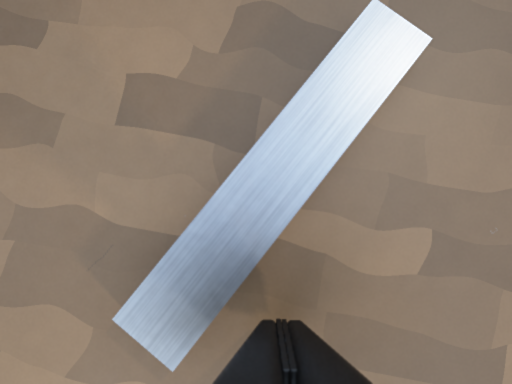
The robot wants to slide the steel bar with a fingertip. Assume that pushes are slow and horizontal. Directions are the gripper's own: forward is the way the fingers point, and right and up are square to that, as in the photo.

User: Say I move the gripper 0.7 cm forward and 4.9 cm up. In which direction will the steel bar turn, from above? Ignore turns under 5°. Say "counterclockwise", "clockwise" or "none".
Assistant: clockwise
